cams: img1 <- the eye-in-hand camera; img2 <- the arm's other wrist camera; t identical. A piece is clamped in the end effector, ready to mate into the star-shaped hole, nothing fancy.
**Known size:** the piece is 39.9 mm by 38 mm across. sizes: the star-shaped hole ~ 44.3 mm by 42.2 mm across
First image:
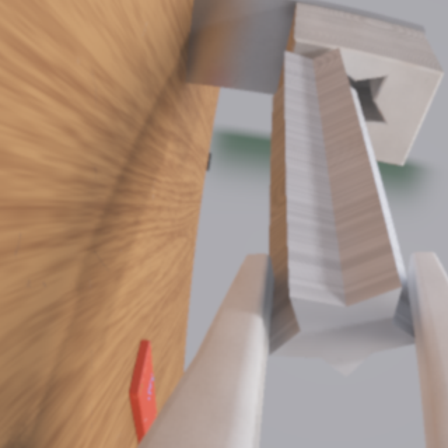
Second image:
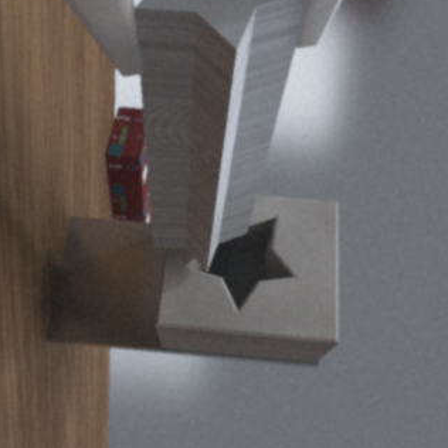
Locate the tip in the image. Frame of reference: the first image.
(313, 81)
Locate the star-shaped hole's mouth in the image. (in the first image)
(347, 103)
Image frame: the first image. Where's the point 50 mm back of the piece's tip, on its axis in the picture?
(320, 134)
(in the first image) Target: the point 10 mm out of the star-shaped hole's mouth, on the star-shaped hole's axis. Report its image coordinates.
(349, 113)
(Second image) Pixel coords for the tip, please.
(198, 226)
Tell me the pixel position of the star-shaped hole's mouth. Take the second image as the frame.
(242, 255)
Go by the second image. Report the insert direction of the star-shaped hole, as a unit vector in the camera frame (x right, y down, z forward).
[-0.01, 0.45, 0.89]
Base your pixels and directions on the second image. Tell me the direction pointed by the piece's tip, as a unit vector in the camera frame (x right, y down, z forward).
[-0.05, 0.50, 0.86]
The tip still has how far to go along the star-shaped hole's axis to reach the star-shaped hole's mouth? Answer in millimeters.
3 mm
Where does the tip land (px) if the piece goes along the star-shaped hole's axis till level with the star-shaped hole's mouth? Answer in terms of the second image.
(198, 228)
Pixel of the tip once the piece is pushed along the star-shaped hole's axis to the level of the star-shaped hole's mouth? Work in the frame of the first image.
(313, 78)
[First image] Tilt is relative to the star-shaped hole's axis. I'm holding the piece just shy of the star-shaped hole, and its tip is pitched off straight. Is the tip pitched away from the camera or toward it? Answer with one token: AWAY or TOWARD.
AWAY
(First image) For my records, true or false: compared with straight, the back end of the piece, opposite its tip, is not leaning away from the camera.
True
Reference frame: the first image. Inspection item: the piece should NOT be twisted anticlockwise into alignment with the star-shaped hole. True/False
True
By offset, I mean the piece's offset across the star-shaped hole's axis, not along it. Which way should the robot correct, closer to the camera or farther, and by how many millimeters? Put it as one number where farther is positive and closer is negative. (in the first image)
+16 mm
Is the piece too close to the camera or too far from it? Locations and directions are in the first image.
Too close
